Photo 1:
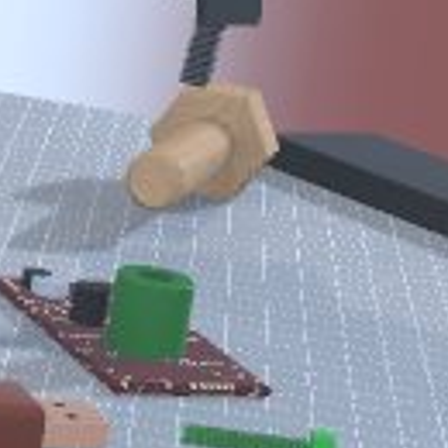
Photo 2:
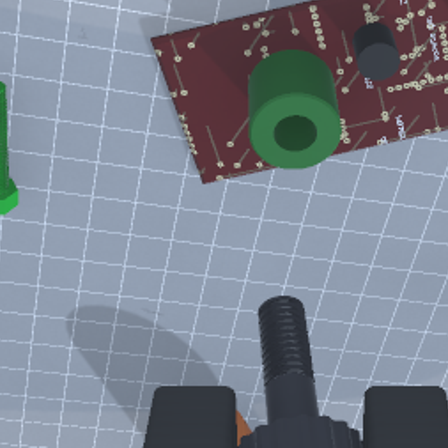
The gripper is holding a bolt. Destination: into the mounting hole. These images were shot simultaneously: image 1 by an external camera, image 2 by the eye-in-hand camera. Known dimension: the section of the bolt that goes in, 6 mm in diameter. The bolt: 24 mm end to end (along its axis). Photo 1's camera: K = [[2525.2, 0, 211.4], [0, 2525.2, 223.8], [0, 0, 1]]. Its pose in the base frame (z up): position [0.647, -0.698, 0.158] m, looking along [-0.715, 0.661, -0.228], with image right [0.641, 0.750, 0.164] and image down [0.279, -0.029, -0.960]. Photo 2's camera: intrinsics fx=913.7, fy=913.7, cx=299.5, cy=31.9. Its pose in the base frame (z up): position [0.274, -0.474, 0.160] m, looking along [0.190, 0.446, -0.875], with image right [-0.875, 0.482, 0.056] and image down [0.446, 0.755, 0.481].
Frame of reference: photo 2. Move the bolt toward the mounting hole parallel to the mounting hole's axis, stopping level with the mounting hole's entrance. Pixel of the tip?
(272, 135)
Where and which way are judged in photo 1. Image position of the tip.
(193, 84)
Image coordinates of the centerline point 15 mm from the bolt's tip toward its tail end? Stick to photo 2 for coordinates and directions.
(293, 421)
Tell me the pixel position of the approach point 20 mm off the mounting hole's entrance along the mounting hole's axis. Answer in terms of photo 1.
(173, 171)
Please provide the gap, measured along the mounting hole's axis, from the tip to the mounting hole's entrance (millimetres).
37.3 mm
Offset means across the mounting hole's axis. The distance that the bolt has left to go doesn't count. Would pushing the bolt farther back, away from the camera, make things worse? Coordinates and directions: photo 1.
No
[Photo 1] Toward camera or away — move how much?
3.6 mm away from the camera.
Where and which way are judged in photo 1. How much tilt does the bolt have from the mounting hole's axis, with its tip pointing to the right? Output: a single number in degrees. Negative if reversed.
-6.2
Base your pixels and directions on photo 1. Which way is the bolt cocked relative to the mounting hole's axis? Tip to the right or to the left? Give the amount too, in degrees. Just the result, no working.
Left, 6.2°
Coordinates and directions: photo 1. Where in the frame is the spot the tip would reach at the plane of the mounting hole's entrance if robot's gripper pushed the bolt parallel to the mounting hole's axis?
(160, 281)
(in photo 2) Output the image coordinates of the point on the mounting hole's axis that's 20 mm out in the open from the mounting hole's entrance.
(302, 215)
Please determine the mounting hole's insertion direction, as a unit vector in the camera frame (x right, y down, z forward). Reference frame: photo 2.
[-0.06, -0.48, 0.87]
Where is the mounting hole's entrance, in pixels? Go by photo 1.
(156, 276)
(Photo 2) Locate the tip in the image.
(280, 309)
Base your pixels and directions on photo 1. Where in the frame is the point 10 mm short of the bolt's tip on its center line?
(208, 30)
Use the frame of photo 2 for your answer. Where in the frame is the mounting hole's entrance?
(295, 133)
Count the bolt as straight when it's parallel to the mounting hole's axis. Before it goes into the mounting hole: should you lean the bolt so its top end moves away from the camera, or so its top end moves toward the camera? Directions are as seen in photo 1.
toward
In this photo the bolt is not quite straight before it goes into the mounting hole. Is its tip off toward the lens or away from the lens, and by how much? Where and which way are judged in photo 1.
Toward the lens, 4.8°
